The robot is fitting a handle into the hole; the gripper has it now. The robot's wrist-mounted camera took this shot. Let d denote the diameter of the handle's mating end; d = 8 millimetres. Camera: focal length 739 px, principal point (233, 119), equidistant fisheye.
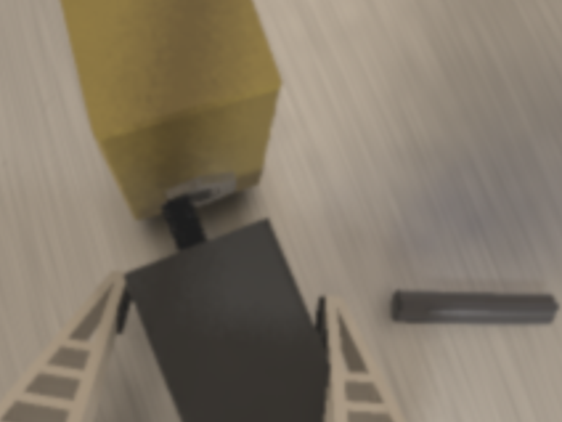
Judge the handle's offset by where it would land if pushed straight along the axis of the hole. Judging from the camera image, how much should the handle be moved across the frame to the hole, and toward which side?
6.6 mm toward the right

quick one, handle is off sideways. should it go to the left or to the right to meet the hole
to the right

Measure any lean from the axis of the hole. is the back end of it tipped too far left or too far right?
right

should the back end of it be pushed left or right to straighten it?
left

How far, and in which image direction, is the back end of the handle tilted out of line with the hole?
5° to the right
